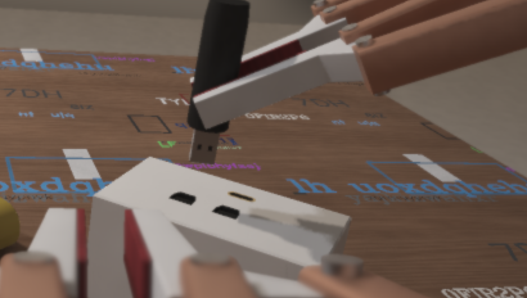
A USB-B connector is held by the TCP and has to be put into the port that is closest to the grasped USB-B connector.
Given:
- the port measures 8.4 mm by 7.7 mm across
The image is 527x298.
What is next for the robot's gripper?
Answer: Roll the USB-B connector 25° clockwise, as seen from its rear end. Move the USB-B connector 3.6 mm left and 1.6 mm to the far side. Then guide it straight in.

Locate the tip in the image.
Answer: (201, 159)

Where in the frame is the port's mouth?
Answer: (183, 197)

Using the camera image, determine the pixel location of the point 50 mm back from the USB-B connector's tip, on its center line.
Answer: (228, 10)

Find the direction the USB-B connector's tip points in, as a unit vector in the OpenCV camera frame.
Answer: [-0.11, 0.92, 0.36]

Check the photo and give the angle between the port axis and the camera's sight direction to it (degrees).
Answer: 65°

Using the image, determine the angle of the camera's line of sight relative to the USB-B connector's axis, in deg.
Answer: 68°

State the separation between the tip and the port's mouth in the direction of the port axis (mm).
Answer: 15.5 mm

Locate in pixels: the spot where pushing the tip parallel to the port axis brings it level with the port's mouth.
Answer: (194, 201)

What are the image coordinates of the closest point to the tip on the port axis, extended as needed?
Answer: (190, 155)
